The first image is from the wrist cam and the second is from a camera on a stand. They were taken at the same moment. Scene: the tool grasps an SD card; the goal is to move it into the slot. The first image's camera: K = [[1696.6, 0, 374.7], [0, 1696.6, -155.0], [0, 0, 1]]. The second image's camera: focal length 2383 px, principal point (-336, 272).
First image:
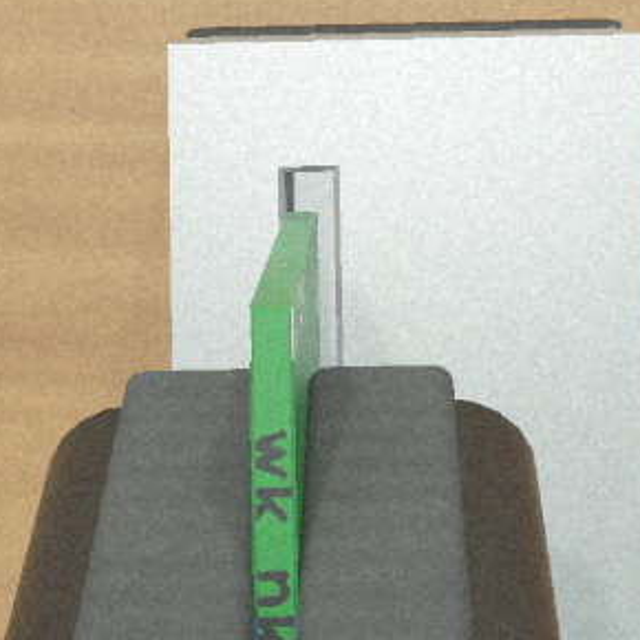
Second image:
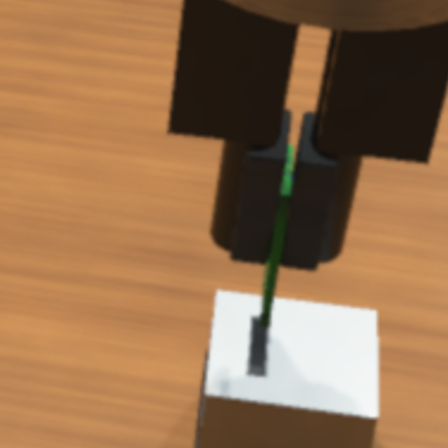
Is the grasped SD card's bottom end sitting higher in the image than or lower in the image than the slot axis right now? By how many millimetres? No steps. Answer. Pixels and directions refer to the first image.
1 mm lower
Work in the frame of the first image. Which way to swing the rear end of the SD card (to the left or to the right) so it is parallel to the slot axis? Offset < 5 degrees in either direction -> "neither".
neither
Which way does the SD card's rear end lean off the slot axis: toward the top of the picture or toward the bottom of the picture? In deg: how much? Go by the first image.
0.2 degrees down
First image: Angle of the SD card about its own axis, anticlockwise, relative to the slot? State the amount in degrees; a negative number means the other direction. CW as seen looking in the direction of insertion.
0.0
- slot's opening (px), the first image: (312, 350)
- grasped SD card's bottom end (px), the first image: (305, 396)
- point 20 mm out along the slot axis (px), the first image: (297, 422)
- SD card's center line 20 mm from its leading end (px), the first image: (288, 489)
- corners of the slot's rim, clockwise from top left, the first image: (284, 173), (332, 172), (340, 530), (290, 531)
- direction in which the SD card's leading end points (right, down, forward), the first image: [0.00, 0.07, 1.00]
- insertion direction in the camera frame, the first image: [0.01, 0.08, 1.00]
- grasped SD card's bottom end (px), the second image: (266, 300)
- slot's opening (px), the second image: (259, 345)
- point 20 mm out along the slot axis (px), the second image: (271, 265)
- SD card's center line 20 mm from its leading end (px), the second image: (279, 219)
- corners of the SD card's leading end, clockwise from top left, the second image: (263, 273), (273, 274), (269, 329), (259, 327)
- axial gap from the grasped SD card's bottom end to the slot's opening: 12 mm
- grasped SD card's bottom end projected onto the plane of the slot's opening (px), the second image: (259, 346)
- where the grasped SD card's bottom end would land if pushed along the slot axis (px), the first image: (312, 357)
